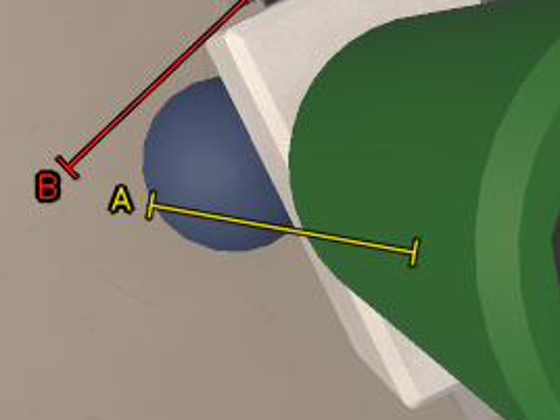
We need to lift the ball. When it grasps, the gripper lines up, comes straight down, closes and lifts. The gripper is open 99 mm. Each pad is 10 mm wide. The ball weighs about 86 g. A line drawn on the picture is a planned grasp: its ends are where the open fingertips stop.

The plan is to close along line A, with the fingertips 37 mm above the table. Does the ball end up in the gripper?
No.
